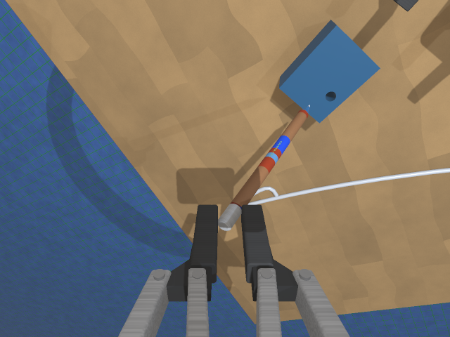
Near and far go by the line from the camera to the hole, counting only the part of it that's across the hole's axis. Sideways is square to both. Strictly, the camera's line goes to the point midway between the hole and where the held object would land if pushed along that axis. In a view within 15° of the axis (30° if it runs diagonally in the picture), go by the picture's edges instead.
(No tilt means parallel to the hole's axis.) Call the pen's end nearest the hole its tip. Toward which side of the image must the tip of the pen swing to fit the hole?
Left
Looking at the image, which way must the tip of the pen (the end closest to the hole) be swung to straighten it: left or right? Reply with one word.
left
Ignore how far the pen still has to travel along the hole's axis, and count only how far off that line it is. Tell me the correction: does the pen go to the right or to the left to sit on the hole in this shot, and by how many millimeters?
To the right, 18.3 millimeters
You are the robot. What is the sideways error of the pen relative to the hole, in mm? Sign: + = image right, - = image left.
-18.3 mm
